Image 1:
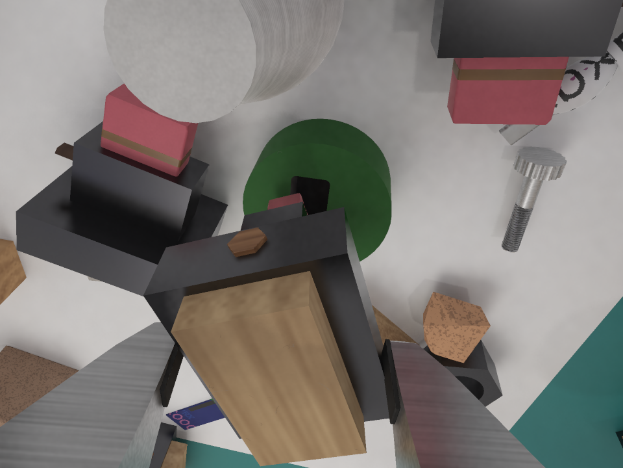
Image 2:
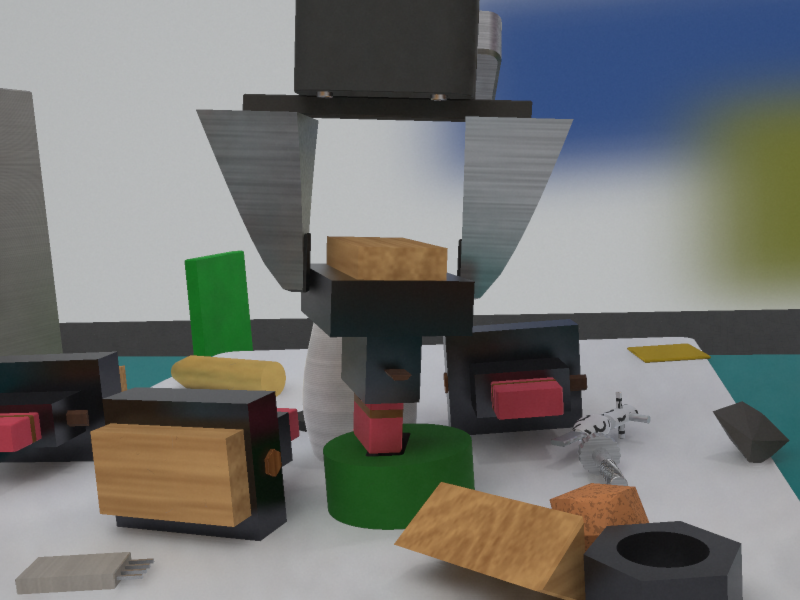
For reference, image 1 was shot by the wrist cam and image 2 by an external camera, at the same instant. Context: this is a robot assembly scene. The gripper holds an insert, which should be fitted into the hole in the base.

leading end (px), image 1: x=295, y=225
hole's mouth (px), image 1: x=307, y=212
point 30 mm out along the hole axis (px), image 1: x=293, y=271
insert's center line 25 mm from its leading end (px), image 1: x=291, y=274
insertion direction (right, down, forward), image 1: [0.13, -0.57, 0.81]
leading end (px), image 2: x=376, y=442
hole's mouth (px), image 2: x=388, y=444
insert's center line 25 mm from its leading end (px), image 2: x=379, y=367
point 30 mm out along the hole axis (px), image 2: x=382, y=355
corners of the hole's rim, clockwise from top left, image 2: x=375, y=433, x=411, y=432, x=403, y=455, x=364, y=456
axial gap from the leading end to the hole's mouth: 2.0 mm
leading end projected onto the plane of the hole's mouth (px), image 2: x=377, y=448
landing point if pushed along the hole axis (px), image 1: x=296, y=222
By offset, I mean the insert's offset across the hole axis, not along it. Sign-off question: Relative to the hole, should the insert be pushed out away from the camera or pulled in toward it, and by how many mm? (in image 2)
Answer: Out away from the camera, 3.9 mm
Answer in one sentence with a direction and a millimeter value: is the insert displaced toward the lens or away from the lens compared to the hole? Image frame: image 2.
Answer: It is displaced 3.9 mm toward the lens.
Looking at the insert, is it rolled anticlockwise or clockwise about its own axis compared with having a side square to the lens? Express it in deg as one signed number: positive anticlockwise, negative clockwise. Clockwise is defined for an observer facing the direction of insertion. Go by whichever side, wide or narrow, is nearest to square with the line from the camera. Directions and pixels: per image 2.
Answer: +14.0
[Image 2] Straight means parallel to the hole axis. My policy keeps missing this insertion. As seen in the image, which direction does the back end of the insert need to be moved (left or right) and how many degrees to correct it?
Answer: Left, 6.0 degrees
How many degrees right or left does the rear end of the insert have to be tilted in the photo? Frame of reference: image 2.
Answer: 6.0° left.
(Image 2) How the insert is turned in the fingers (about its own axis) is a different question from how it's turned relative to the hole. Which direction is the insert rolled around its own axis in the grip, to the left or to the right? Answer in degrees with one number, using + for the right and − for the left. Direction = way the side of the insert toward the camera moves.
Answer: +21.0
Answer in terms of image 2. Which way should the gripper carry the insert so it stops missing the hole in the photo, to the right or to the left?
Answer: It should carry it to the right.
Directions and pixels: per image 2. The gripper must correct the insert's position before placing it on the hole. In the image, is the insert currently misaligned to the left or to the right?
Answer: To the left
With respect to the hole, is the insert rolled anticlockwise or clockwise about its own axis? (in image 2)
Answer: anticlockwise
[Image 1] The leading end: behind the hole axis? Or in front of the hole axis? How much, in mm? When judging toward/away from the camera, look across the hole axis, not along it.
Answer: 4.8 mm behind
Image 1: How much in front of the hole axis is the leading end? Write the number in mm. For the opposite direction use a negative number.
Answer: -4.8
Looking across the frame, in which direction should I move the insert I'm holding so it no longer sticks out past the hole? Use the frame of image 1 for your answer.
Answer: To the right.
